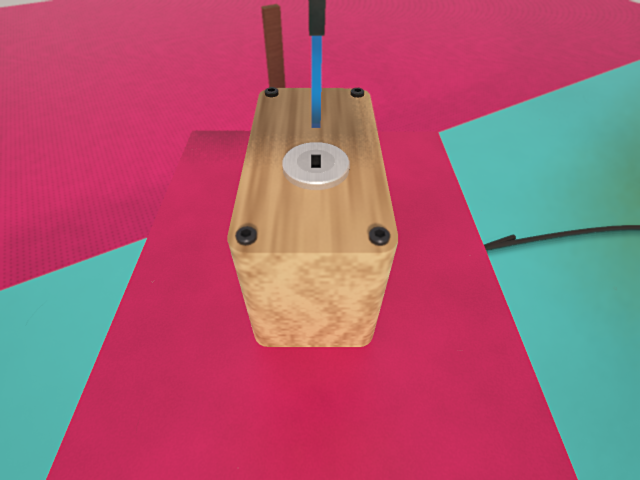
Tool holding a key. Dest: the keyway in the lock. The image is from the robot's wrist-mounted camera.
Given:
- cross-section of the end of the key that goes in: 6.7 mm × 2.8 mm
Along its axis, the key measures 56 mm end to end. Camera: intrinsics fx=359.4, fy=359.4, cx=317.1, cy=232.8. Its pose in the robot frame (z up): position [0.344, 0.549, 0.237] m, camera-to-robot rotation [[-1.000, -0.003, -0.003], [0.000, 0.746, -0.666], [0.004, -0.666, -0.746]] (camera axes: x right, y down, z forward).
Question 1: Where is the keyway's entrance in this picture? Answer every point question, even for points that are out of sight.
(316, 161)

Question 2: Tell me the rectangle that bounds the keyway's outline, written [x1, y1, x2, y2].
[310, 154, 321, 167]

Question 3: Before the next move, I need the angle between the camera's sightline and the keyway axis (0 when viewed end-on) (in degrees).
53

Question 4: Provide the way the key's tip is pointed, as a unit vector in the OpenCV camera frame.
[-0.01, 0.67, 0.74]

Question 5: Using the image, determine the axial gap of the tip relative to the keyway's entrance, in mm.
10.6

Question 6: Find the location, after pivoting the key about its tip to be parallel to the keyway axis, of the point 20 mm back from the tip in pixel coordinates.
(316, 61)

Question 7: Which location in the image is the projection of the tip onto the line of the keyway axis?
(316, 133)

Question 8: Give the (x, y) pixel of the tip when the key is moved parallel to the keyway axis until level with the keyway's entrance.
(316, 153)

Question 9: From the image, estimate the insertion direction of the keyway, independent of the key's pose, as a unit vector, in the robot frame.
[0.00, 0.00, -1.00]

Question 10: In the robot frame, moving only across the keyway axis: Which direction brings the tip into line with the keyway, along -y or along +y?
+y

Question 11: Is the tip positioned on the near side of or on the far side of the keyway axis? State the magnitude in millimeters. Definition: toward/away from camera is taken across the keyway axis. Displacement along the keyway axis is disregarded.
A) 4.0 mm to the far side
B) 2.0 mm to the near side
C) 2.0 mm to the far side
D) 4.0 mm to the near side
A

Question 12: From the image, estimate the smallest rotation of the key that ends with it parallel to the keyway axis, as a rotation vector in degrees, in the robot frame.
[0, 0, 0]

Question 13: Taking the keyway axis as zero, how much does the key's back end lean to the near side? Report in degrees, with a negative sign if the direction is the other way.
0

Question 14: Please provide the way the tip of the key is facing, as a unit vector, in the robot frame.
[0.00, 0.00, -1.00]
